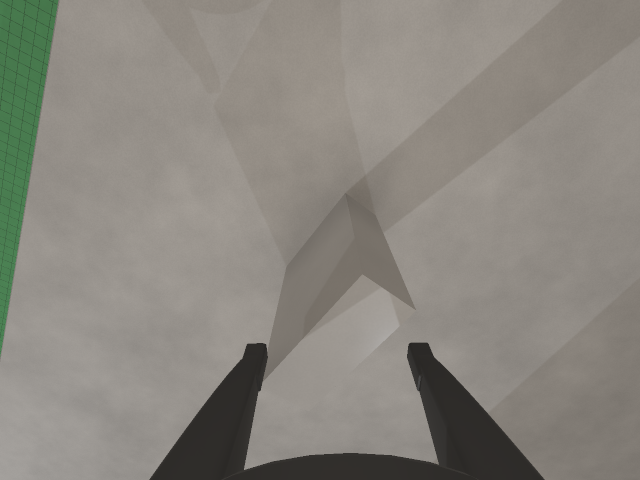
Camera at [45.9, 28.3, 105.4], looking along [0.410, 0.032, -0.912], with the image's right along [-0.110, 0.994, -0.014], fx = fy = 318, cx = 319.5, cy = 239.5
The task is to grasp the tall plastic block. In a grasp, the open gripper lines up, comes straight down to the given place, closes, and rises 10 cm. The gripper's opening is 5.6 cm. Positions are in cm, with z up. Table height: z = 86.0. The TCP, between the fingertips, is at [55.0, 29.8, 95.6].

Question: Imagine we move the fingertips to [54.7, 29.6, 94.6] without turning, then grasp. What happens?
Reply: It's held firmly, and lifts cleanly.
